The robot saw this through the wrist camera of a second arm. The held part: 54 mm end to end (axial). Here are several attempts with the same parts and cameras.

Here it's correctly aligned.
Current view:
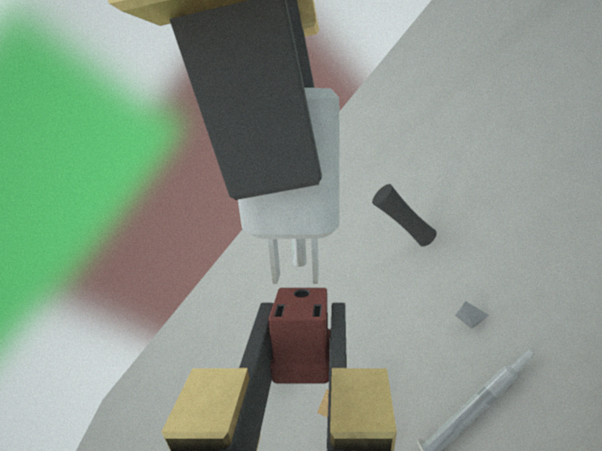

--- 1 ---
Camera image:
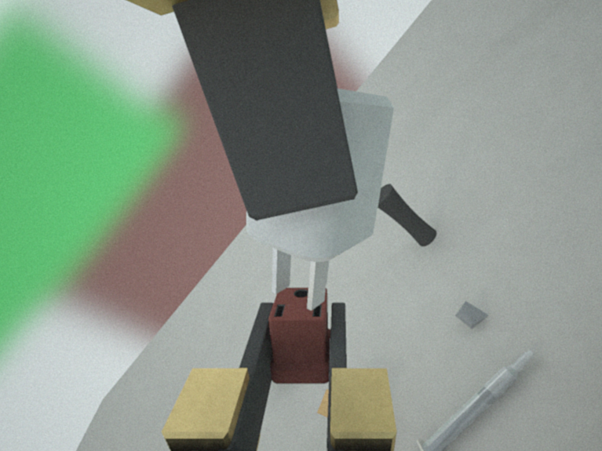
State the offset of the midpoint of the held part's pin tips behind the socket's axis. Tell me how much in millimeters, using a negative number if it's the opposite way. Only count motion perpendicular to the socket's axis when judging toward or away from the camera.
-13
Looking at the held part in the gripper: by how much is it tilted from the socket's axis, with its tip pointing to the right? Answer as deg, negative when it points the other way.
-6
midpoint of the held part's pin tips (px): [308, 290]
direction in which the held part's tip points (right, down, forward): [-0.11, 0.89, 0.45]
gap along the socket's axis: 12 mm

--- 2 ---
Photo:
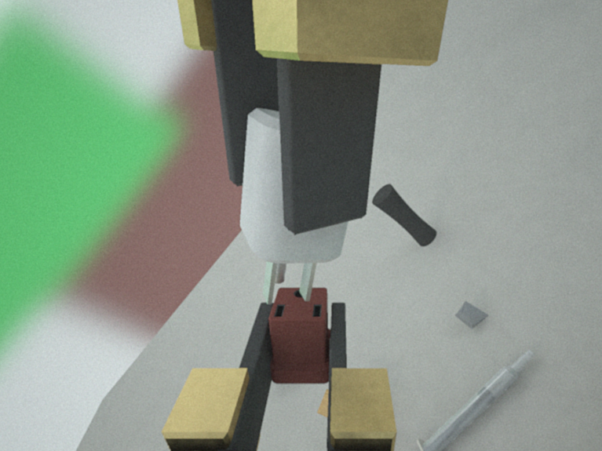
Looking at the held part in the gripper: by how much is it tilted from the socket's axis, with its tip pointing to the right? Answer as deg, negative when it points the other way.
-11
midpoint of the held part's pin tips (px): [281, 289]
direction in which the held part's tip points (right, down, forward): [-0.20, 0.88, 0.44]
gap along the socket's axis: 5 mm

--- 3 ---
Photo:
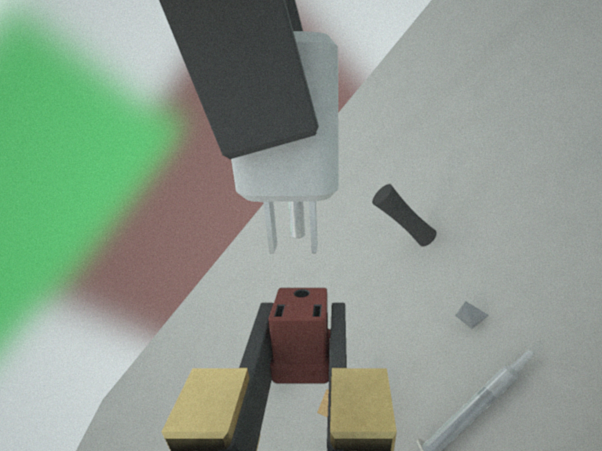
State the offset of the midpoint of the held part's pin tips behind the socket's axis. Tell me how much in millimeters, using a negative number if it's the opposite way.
0
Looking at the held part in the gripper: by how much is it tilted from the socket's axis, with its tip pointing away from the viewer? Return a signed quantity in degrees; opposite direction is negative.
0
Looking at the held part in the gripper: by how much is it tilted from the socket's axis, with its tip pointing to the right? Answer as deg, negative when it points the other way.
0
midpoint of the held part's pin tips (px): [296, 243]
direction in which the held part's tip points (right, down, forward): [0.01, 0.89, 0.46]
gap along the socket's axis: 22 mm

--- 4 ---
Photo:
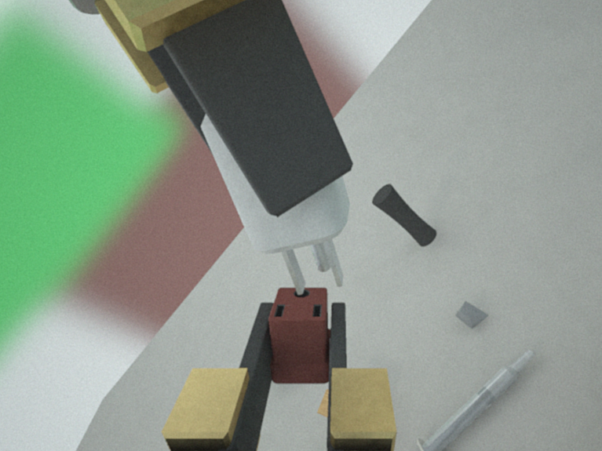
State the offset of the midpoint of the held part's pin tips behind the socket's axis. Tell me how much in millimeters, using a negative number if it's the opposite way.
-4
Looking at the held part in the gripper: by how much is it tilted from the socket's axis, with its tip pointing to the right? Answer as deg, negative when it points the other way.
15
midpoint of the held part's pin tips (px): [323, 277]
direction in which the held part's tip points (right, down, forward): [0.27, 0.86, 0.44]
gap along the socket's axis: 12 mm

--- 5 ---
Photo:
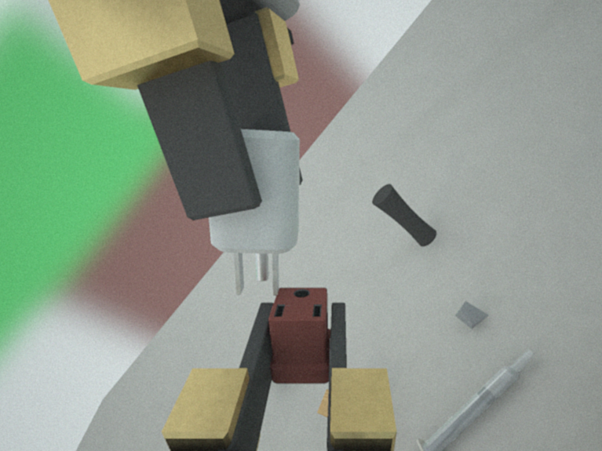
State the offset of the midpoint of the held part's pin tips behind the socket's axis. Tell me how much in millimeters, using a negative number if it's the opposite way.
13
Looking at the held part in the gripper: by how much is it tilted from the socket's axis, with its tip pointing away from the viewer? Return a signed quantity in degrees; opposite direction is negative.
-5
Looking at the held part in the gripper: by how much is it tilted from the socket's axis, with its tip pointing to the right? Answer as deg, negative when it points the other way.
-4
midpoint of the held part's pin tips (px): [260, 285]
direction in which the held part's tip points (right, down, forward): [-0.05, 0.93, 0.36]
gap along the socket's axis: 1 mm

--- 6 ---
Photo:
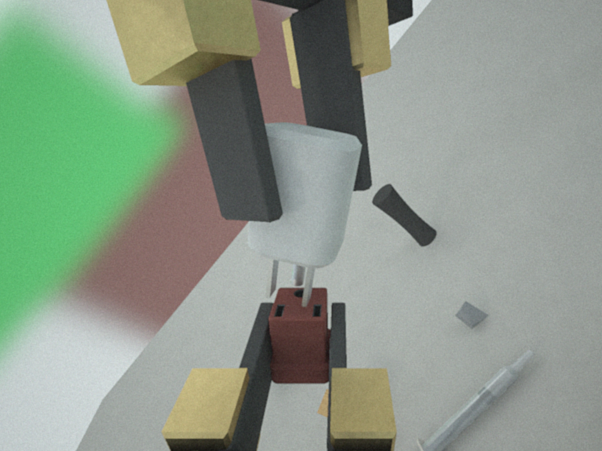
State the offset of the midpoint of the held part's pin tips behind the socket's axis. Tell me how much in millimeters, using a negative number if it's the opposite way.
4
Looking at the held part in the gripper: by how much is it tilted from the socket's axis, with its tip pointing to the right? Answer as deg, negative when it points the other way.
-10
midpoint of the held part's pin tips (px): [292, 291]
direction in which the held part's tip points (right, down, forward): [-0.17, 0.88, 0.43]
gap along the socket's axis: 2 mm
